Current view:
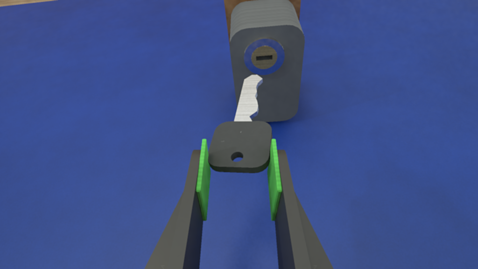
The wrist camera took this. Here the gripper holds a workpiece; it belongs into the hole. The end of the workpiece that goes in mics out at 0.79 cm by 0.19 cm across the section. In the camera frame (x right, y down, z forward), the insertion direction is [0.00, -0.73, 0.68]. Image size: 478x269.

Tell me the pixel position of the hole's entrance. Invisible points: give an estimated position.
[264, 57]

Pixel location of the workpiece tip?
[254, 76]

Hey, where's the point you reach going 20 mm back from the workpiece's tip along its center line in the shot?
[248, 107]

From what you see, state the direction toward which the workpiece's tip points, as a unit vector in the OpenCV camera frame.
[0.16, -0.73, 0.67]

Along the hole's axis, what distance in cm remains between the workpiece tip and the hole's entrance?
2.99 cm

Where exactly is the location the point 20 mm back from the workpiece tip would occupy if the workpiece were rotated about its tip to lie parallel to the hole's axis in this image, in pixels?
[256, 107]

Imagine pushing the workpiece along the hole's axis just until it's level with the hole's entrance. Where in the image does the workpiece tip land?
[252, 42]

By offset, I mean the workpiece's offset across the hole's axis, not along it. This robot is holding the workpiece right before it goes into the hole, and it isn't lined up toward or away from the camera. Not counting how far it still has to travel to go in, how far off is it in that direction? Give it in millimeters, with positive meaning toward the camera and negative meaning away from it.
+9.6 mm

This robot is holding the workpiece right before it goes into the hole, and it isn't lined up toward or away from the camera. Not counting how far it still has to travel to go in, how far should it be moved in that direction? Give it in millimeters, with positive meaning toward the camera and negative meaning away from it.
-9.6 mm

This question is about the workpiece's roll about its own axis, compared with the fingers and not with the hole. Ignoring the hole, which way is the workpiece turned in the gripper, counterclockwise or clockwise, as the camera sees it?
It's turned counterclockwise in the gripper.

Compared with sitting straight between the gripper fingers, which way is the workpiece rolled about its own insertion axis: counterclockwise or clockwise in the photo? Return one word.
counterclockwise

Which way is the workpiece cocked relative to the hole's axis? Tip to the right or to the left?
right

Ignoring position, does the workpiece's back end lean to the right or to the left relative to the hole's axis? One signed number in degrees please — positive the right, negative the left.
-9

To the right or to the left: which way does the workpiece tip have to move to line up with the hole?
right

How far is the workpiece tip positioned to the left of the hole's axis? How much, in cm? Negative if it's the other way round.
0.54
